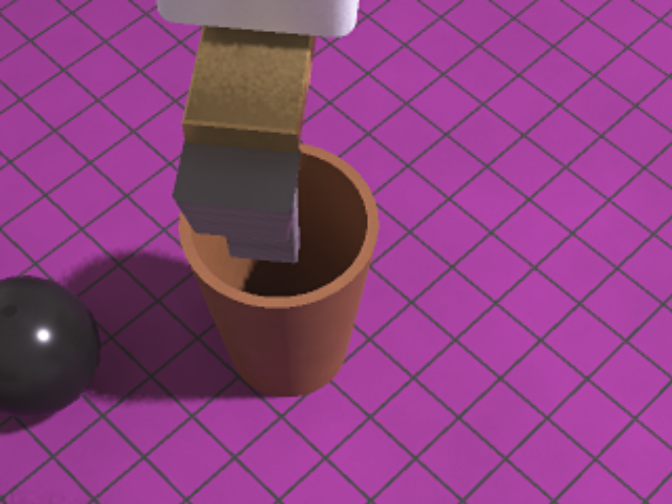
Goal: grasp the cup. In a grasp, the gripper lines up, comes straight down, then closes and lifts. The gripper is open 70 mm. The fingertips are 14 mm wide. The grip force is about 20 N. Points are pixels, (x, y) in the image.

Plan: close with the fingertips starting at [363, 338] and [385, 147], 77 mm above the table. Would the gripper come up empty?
Yes
